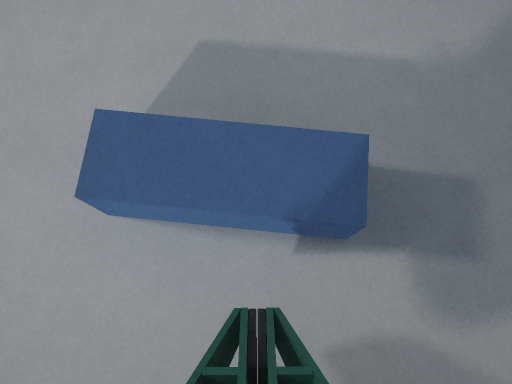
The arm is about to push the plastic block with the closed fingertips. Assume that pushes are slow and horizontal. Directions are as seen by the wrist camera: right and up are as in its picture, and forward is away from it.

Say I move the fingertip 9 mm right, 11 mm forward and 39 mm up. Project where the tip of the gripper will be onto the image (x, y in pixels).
(286, 176)

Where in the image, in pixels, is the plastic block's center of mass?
(228, 178)

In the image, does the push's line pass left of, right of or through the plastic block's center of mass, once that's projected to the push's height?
Right of it

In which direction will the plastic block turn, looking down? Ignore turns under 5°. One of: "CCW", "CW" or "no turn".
CCW

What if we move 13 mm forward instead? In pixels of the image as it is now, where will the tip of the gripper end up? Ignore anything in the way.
(256, 308)

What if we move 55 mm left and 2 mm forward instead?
(52, 320)

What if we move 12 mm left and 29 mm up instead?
(211, 215)
